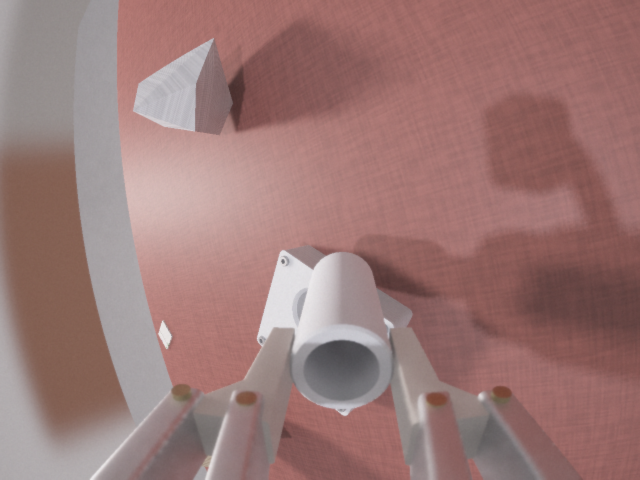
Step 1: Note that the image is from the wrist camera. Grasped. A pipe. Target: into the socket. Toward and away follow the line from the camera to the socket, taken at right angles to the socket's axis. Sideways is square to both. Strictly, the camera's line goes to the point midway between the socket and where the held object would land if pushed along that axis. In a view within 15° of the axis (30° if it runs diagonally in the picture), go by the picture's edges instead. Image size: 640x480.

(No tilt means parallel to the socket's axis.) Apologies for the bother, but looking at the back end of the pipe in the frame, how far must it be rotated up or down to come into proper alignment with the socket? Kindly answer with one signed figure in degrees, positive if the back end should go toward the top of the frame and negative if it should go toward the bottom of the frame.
+20.3°
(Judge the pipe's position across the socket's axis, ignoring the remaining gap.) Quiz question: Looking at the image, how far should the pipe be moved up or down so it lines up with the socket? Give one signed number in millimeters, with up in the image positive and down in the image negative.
-9.9 mm
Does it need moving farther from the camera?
Yes.
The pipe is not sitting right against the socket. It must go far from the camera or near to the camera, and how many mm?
Far from the camera, by 40.4 mm.
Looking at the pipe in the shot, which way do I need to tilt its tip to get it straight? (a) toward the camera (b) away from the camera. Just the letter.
a
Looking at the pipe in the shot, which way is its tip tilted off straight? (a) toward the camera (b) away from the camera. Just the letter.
b
